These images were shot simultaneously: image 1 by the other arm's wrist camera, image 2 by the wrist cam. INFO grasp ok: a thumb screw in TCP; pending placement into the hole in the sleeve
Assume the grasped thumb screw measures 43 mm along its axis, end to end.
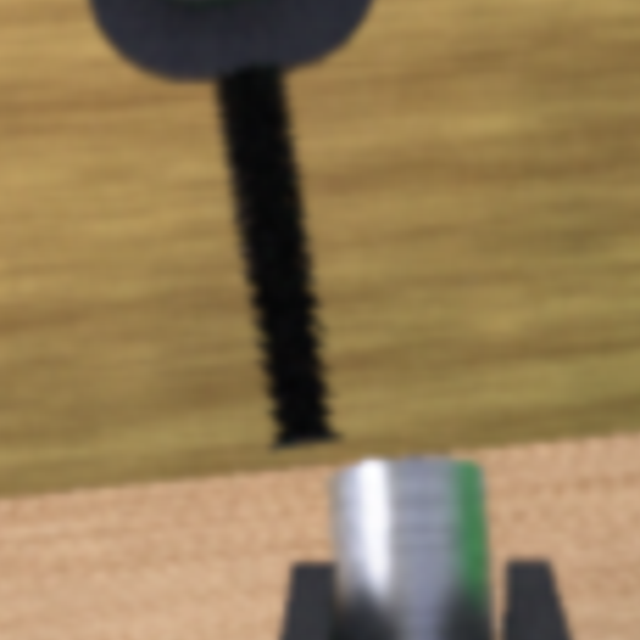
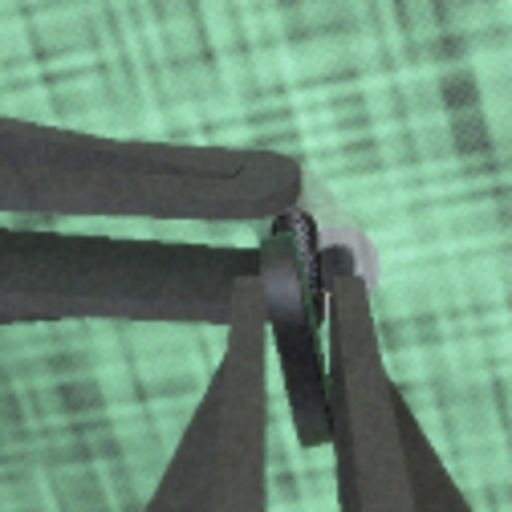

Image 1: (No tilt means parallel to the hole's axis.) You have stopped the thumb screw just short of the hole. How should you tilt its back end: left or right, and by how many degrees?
Right, 5°

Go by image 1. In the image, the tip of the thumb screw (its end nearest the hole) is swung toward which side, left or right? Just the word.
right

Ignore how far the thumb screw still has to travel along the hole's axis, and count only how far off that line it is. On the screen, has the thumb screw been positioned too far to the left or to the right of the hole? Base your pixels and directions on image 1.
It has been positioned too far to the left.

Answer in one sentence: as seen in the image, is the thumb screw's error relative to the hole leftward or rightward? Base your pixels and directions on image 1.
Its error is leftward.

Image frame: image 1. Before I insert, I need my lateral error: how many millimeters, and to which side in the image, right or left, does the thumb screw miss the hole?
7.3 mm, left

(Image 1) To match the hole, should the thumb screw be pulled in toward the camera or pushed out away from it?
Pushed out

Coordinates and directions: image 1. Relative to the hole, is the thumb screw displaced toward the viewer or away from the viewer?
Toward the viewer

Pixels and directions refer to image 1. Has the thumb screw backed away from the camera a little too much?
No

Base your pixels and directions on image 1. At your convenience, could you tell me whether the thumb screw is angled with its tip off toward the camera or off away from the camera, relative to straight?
Away

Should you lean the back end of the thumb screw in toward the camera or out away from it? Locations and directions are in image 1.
away
